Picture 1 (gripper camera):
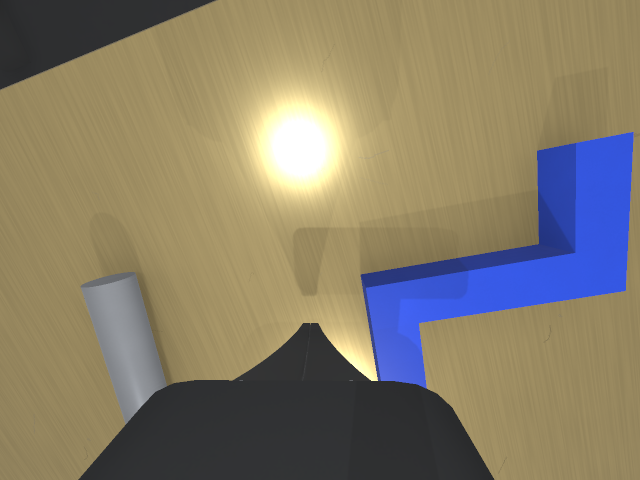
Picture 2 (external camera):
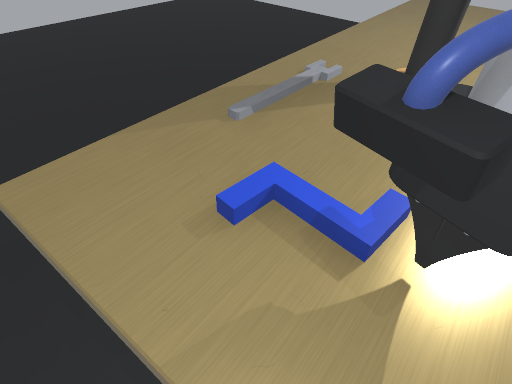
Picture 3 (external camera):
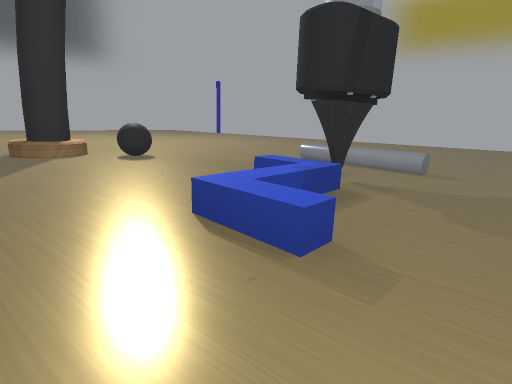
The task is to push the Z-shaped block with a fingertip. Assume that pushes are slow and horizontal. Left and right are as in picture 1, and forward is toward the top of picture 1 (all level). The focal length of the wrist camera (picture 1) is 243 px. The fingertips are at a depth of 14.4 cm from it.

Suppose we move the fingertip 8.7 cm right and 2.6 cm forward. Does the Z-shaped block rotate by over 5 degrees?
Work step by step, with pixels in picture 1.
The push goes from [310, 327] to [465, 286].
In picture 1, it goes mostly right.
The center of mass is at [481, 282].
The push's line passes through the center of mass.
Pushing right, through the center of mass, slides it with almost no turn.
Answer: No.

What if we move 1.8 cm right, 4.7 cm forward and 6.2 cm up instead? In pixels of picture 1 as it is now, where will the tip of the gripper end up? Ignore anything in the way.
[356, 298]

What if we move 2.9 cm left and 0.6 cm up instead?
[260, 332]
